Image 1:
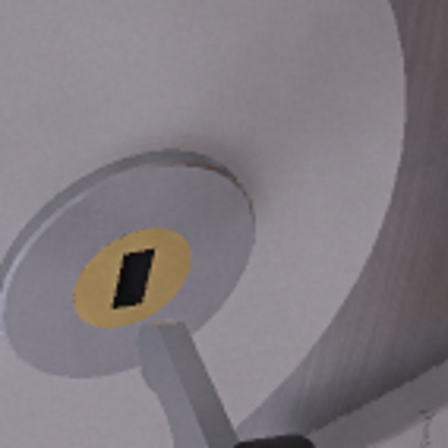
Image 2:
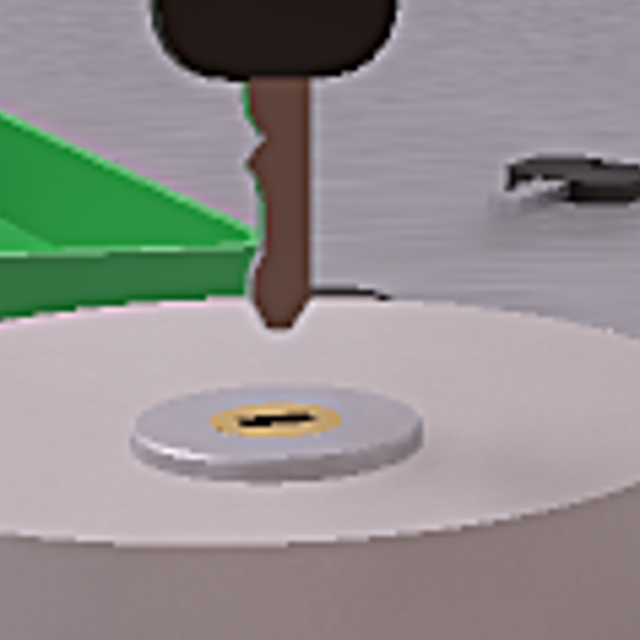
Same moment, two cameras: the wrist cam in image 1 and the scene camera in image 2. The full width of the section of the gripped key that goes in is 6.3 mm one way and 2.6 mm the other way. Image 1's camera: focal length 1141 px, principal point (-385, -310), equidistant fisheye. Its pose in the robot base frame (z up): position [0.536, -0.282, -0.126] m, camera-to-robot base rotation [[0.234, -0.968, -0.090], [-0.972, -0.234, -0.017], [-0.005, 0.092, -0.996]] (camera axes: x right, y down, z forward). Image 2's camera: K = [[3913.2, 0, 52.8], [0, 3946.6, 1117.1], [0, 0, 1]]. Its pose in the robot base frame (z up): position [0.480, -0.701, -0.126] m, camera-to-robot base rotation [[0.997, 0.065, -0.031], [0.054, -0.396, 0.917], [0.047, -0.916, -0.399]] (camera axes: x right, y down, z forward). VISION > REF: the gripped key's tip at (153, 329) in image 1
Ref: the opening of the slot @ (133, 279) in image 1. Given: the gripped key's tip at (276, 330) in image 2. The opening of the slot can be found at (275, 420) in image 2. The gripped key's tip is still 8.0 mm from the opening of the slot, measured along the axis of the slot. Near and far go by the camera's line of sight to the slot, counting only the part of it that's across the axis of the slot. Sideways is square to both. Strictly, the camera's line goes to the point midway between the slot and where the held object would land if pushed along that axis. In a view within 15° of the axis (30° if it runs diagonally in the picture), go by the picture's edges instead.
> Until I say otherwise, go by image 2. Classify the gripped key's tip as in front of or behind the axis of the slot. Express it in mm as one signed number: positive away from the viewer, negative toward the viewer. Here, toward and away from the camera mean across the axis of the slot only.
1
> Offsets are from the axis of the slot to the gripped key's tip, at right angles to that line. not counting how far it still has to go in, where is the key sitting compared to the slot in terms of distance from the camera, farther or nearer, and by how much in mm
farther, 1 mm
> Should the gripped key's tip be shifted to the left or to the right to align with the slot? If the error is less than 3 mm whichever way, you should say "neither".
neither
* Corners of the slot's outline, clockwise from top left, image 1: (123, 253), (155, 247), (142, 303), (110, 309)
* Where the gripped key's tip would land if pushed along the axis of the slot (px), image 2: (277, 416)
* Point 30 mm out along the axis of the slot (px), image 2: (271, 87)
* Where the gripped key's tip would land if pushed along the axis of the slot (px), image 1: (121, 277)
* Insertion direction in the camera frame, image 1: [0.00, -0.18, 0.98]
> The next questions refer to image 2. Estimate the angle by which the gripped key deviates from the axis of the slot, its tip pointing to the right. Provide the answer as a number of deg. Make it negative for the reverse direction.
0
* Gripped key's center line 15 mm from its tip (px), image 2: (275, 161)
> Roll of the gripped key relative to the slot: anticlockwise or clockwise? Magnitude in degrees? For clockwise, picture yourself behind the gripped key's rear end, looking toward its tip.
Clockwise, 2°
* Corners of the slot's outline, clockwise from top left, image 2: (234, 419), (307, 412), (317, 421), (243, 428)
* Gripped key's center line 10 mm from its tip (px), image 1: (183, 402)
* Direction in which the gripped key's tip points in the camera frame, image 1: [0.12, -0.14, 0.98]
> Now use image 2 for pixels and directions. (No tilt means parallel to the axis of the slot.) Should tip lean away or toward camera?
away
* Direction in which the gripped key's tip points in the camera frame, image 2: [0.02, 0.95, 0.30]
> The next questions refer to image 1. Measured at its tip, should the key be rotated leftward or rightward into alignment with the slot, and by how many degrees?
Leftward, 5°
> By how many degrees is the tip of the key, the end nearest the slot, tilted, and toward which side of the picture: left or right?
5° to the right
